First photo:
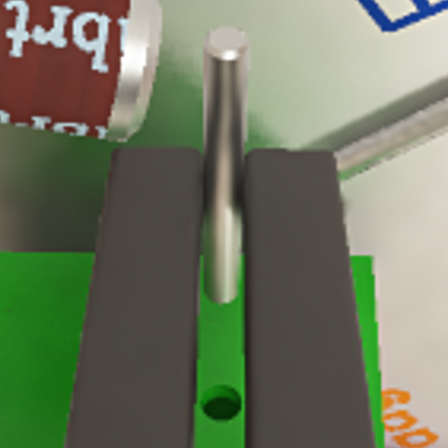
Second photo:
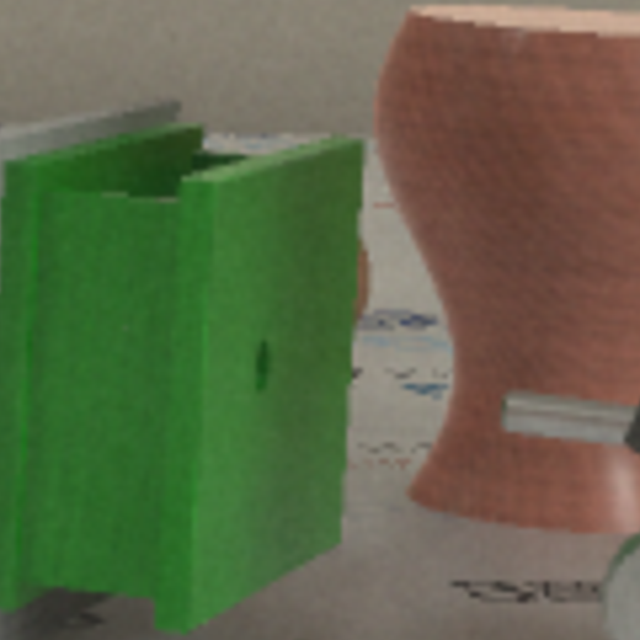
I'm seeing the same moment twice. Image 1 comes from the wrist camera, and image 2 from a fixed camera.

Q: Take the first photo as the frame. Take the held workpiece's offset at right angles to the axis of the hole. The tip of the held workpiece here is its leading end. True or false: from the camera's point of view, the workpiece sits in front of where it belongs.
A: False
